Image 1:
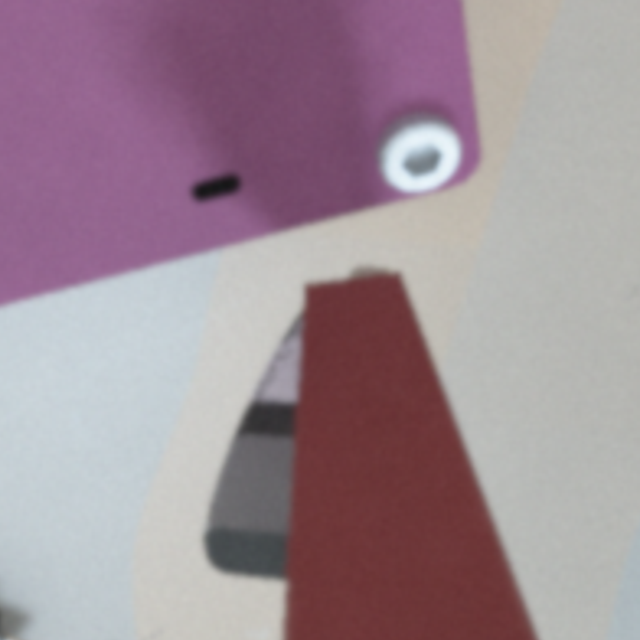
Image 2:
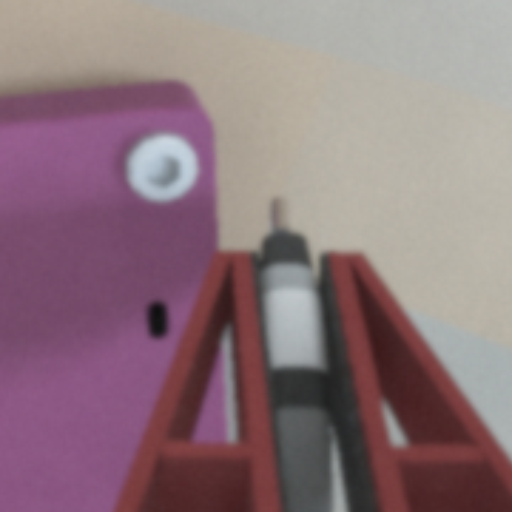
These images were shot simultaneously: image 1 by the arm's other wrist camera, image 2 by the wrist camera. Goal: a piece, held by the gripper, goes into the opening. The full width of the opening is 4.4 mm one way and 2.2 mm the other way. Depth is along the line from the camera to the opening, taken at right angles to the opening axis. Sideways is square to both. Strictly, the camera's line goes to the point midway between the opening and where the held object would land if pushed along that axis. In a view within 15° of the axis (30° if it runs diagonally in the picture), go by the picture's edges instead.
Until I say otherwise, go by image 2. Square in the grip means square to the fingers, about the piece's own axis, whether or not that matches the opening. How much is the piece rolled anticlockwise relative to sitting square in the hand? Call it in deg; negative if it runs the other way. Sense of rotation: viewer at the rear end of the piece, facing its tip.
0

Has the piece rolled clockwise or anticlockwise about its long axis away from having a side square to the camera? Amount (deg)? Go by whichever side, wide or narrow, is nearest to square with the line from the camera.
clockwise, 7°

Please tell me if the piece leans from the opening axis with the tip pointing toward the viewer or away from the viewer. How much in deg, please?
toward, 22°

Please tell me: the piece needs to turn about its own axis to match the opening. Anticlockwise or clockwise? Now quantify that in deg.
anticlockwise, 2°

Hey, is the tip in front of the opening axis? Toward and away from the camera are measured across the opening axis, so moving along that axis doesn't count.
yes

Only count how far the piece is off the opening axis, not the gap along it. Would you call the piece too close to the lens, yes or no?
Yes

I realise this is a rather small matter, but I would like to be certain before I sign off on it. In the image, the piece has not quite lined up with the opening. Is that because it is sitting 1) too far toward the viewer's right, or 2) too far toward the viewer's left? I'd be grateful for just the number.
1

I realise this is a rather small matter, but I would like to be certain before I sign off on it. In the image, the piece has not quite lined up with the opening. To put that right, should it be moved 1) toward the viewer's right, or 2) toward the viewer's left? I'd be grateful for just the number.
2

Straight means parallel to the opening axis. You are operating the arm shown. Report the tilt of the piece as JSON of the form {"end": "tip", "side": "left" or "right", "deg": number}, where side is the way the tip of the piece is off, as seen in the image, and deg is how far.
{"end": "tip", "side": "right", "deg": 17}

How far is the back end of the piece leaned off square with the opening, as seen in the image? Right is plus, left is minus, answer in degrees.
-17°
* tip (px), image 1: (372, 274)
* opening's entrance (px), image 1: (216, 187)
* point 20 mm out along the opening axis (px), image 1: (264, 347)
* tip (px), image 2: (278, 208)
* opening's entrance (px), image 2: (157, 320)
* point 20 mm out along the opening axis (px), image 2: (191, 424)
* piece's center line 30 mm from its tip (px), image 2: (299, 482)
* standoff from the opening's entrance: 1.2 mm
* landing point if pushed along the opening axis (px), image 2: (276, 204)
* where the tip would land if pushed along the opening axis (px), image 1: (369, 266)
